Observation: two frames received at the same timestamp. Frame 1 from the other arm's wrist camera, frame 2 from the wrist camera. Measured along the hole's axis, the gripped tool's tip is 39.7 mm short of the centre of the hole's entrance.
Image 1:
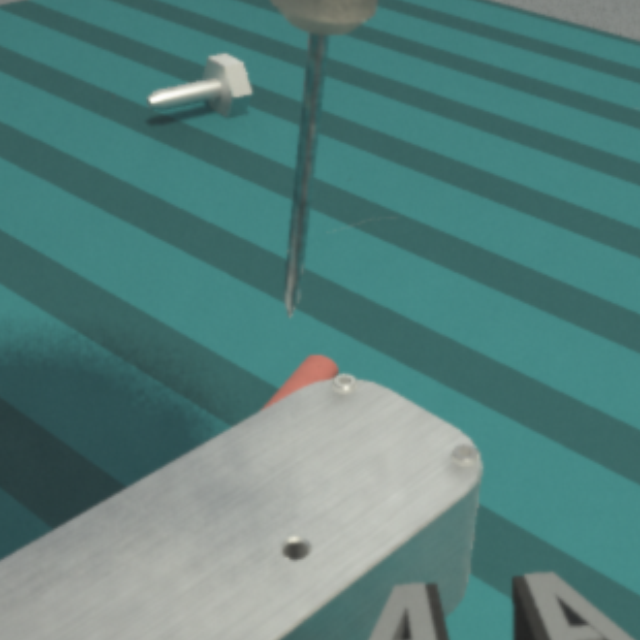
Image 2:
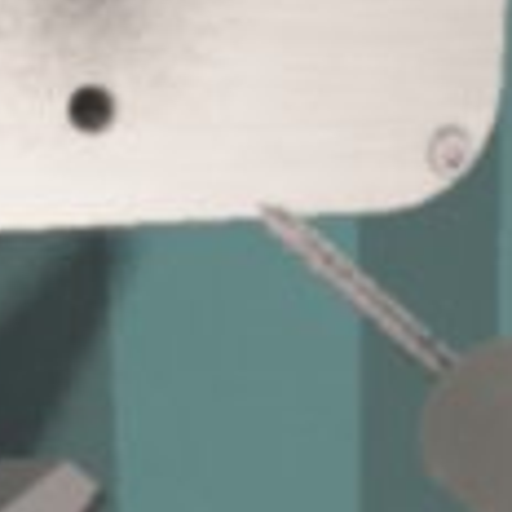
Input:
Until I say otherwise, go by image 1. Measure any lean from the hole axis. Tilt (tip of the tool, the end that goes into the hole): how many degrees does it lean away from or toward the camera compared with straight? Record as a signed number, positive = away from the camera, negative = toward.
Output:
4°
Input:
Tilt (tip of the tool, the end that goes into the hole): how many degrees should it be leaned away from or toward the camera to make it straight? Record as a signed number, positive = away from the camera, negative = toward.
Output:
-4°
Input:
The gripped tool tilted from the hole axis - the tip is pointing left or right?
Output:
left
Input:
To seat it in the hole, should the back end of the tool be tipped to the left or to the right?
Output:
left
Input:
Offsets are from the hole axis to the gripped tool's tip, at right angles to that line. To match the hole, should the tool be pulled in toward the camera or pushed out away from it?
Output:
Pulled in
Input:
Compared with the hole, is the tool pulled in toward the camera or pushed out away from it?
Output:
Pushed out
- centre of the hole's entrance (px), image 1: (295, 548)
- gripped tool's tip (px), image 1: (289, 316)
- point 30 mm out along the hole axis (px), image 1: (291, 383)
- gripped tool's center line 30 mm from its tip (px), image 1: (313, 85)
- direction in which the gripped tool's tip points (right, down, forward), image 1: [-0.16, 0.75, 0.64]
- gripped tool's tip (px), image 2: (261, 204)
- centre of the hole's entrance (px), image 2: (92, 110)
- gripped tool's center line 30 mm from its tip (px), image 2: (438, 363)
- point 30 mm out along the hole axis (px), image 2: (210, 184)
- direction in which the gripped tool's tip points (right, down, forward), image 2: [-0.50, -0.41, 0.77]
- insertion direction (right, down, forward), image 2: [-0.48, -0.30, 0.82]
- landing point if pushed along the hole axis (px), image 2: (97, 102)
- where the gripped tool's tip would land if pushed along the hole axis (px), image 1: (295, 544)
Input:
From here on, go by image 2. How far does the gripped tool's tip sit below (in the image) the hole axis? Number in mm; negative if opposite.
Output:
-0.6
